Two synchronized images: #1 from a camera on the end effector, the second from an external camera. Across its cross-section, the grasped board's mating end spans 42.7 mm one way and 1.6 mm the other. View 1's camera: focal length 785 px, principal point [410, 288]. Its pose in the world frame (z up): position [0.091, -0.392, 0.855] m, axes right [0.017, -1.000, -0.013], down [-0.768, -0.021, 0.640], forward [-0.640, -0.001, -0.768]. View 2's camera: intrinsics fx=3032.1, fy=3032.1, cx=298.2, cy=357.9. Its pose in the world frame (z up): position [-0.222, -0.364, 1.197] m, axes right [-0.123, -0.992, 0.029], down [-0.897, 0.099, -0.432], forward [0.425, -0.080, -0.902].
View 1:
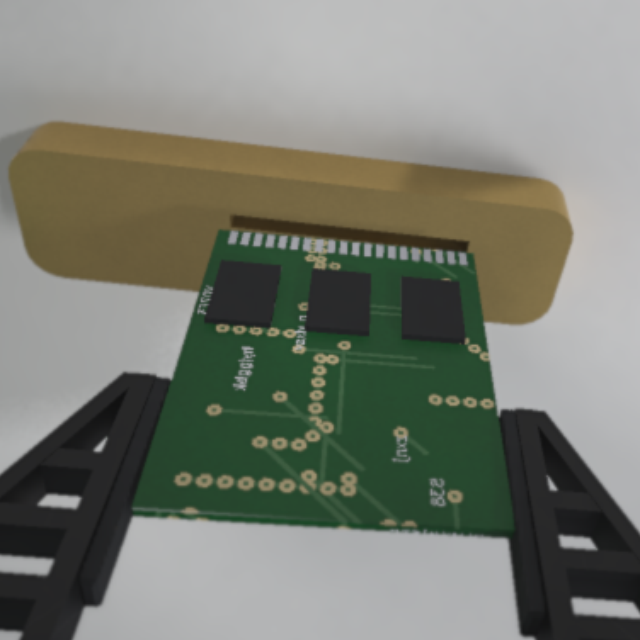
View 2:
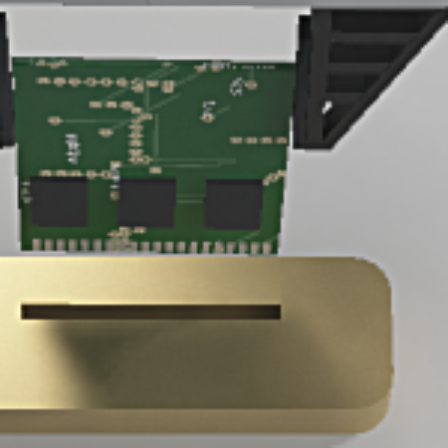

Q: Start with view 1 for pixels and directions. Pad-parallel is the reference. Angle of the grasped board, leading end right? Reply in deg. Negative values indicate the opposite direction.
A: -1
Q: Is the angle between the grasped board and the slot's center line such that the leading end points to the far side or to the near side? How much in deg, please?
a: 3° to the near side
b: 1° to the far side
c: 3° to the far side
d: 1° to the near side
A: c
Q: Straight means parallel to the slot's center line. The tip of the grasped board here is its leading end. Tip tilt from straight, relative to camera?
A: 3° away from the camera.
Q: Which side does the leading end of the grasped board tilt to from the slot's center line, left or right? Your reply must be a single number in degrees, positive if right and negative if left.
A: -2
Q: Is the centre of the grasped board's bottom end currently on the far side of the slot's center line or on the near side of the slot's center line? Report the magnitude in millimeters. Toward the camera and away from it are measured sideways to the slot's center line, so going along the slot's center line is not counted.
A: 6.0 mm to the near side
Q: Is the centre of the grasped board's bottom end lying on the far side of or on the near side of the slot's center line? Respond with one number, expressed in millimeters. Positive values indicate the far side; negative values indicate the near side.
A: -6.0
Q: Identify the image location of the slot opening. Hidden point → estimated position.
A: [350, 234]
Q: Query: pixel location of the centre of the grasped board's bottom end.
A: [347, 244]
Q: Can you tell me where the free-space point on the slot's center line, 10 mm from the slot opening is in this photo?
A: [346, 267]
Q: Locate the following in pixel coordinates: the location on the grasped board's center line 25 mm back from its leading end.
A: [340, 343]
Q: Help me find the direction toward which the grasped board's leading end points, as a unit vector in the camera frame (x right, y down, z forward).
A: [-0.02, -0.61, 0.79]
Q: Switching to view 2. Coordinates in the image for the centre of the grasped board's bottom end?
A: [149, 249]
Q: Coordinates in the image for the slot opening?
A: [151, 311]
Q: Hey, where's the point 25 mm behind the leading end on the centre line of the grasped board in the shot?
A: [151, 170]
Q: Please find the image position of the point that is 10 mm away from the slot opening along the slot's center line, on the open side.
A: [150, 284]
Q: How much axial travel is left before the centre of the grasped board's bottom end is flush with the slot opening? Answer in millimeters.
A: 11.2 mm
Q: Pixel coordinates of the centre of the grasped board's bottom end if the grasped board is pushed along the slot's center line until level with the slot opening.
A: [150, 280]
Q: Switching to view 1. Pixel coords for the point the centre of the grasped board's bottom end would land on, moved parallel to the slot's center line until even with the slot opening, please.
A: [352, 207]
